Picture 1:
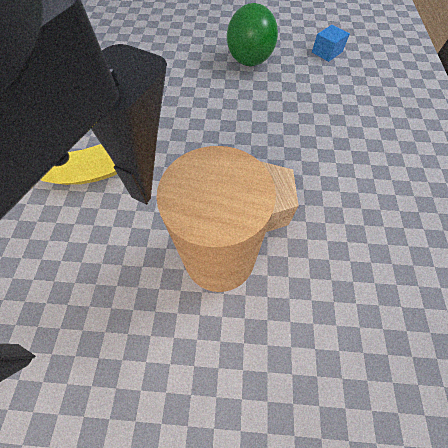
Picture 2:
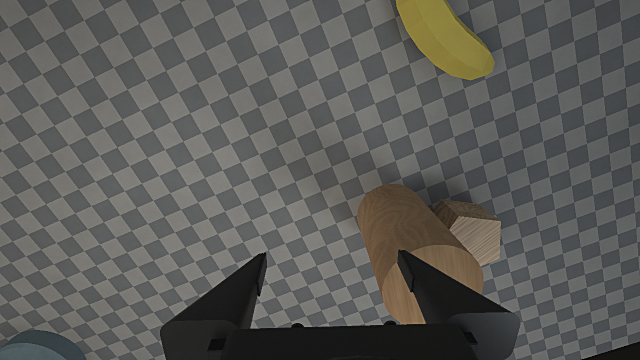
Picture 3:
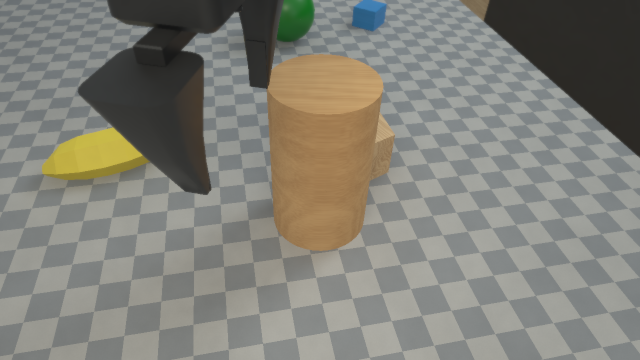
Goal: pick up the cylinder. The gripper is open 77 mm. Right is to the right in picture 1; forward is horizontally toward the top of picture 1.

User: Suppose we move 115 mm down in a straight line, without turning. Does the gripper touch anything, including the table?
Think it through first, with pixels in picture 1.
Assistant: Path of the gripper's tip: (90, 266) to (152, 305)
Height above the table: 118 mm to 3 mm
After 13 mm, a finger hits the cylinder at (157, 202).
Answer: Yes
